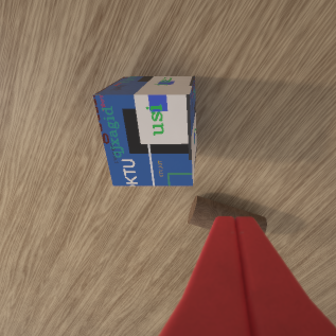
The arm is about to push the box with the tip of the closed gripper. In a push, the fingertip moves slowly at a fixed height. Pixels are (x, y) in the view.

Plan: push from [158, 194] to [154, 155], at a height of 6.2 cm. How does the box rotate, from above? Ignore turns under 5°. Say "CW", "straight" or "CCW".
straight
